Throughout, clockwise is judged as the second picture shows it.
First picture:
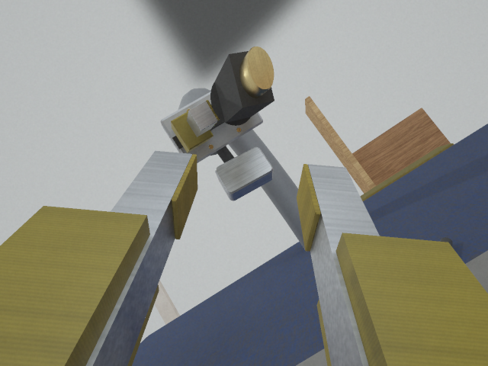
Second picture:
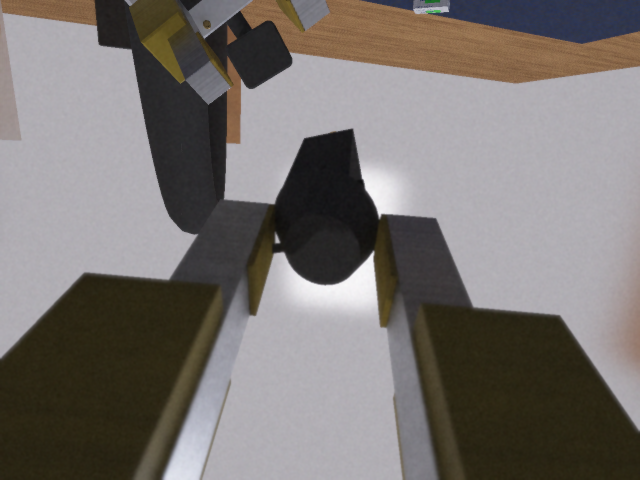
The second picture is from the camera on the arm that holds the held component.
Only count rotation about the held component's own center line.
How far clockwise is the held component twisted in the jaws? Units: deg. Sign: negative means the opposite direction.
-17
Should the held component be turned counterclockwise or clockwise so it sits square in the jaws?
clockwise
